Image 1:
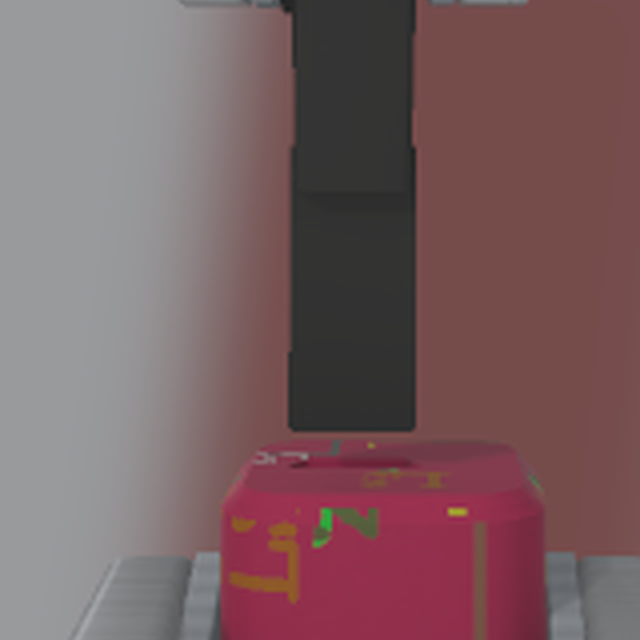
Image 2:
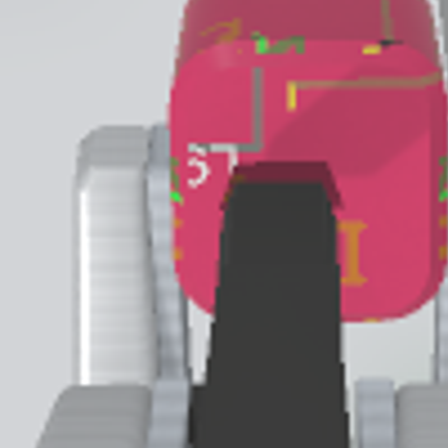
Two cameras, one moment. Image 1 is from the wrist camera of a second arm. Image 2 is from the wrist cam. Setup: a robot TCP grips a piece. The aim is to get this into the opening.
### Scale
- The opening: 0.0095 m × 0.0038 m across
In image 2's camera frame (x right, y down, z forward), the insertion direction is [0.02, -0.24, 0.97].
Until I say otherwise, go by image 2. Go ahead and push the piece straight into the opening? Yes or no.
Yes. It's lined up and straight, so slide it straight in.
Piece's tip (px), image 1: (352, 428)
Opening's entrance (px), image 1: (355, 463)
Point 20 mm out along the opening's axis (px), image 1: (355, 171)
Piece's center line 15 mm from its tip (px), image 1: (353, 209)
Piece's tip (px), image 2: (279, 199)
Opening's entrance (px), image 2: (281, 185)
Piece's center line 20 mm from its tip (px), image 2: (276, 332)
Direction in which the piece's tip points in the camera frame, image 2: [0.02, -0.24, 0.97]
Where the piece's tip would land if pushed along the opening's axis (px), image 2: (279, 185)
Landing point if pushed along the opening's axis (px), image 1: (352, 463)
